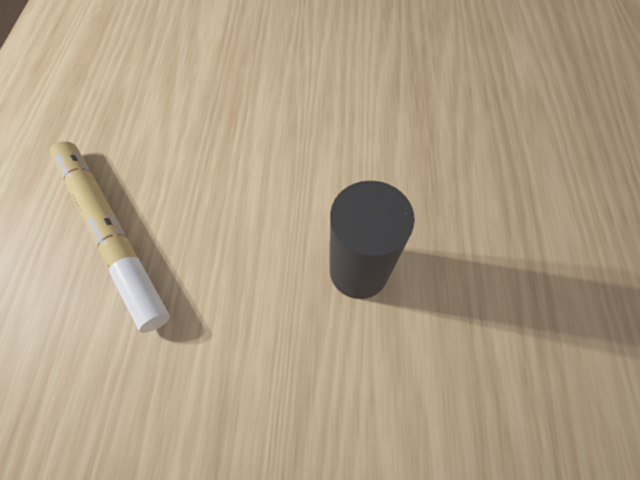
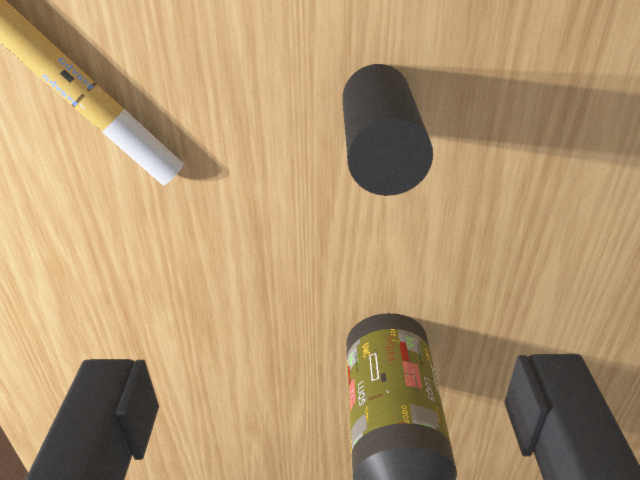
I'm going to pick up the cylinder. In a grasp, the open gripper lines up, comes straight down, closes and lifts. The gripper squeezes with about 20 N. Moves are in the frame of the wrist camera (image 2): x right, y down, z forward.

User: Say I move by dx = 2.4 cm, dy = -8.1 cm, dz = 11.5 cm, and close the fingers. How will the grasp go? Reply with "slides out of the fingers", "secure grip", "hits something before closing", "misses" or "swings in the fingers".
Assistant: secure grip

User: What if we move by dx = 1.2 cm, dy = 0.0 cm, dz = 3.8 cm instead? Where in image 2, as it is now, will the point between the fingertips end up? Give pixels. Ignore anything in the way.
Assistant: (366, 347)

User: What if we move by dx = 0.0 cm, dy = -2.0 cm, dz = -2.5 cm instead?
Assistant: (333, 310)

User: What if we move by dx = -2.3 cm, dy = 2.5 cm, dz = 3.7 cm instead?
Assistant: (253, 432)
